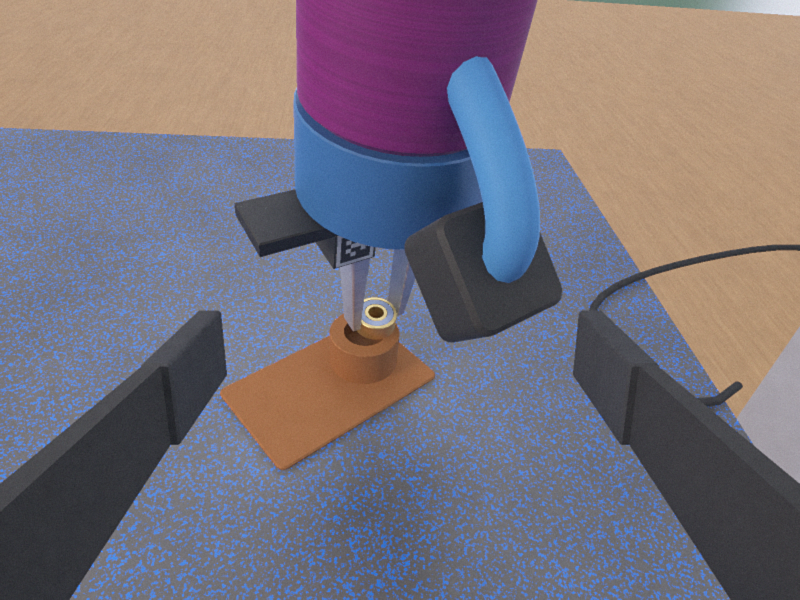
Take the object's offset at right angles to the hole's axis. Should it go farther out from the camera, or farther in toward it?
Farther in toward the camera, 2.4 mm.
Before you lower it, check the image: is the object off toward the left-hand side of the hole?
No
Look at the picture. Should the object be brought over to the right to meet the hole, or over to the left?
left
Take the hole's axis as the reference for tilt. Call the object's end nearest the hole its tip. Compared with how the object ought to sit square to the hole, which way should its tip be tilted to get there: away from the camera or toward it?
Toward it
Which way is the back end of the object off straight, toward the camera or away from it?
Toward the camera, by 7°.
